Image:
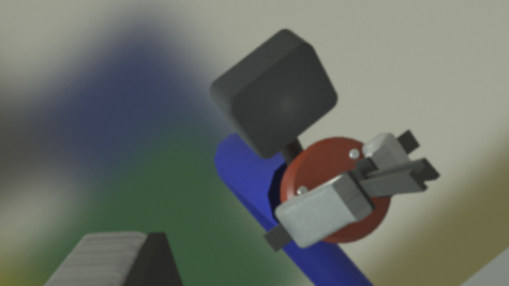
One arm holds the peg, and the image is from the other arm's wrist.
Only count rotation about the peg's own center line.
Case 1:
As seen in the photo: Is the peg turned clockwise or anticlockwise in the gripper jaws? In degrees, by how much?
Anticlockwise, 7 deg

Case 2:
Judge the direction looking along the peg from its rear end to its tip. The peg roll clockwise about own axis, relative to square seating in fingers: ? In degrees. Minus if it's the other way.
7
